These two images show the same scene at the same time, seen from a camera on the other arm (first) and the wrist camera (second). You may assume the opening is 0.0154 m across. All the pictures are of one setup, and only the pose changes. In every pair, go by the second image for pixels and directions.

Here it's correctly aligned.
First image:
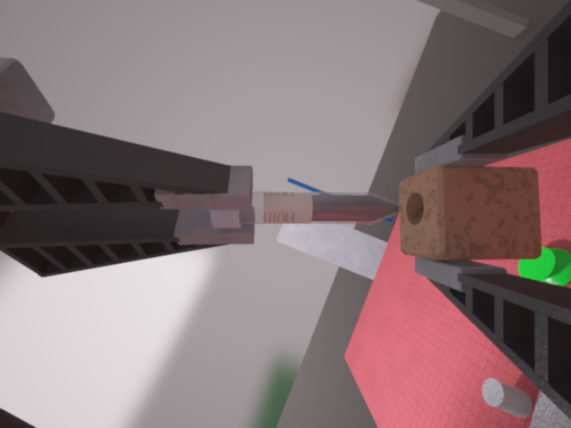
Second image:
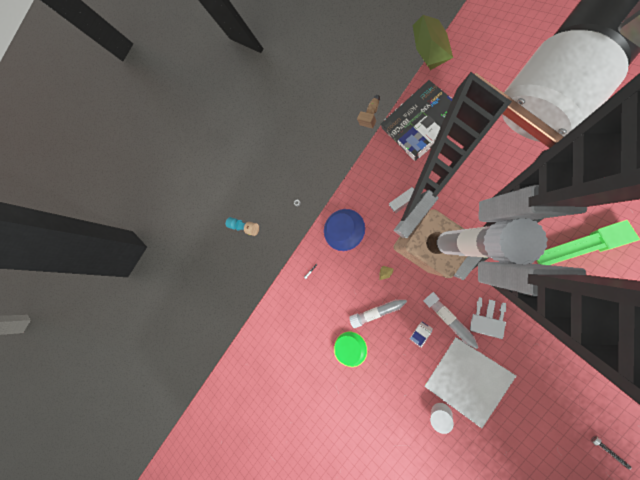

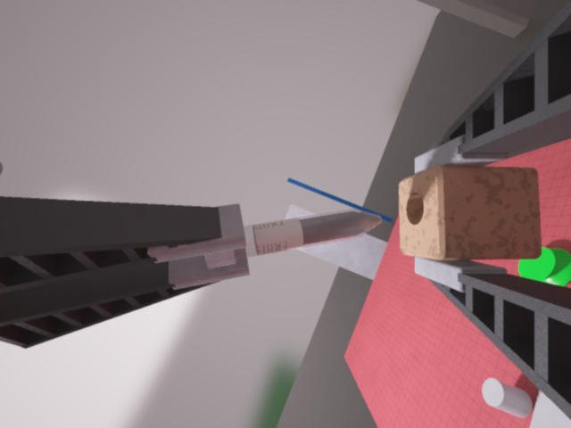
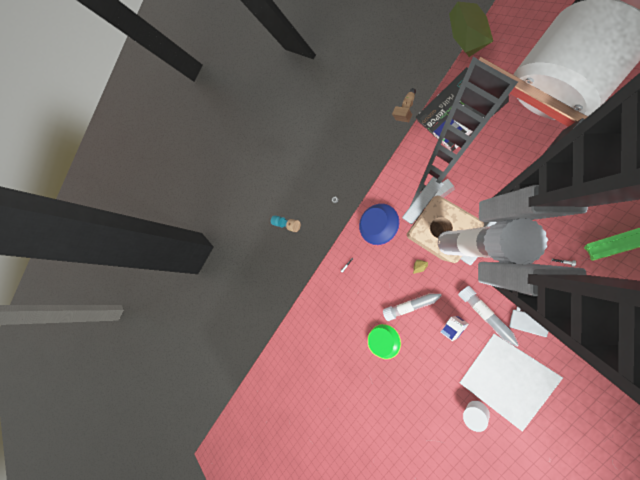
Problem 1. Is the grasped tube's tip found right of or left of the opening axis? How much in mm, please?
left, 1.8 mm

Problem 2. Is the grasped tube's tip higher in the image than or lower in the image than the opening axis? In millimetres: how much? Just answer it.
lower, 10.6 mm

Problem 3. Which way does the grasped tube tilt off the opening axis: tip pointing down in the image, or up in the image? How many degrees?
0°

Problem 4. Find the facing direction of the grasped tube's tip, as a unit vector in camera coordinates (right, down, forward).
[0.04, 0.00, 1.00]

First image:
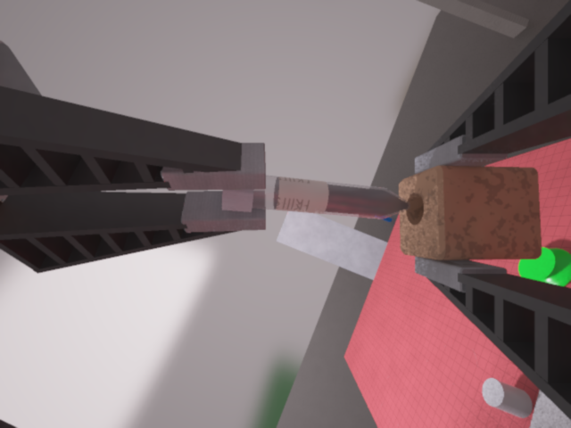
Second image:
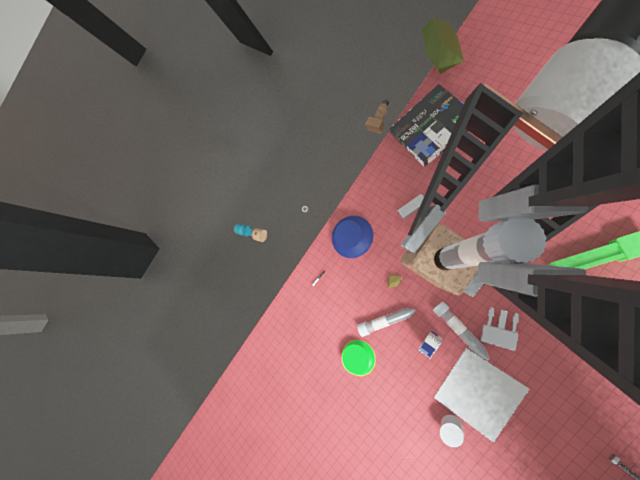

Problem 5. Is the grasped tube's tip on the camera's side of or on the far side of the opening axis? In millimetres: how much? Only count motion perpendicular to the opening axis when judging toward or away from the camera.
camera's side, 1.7 mm

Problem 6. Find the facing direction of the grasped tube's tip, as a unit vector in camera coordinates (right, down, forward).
[0.06, 0.13, 0.99]
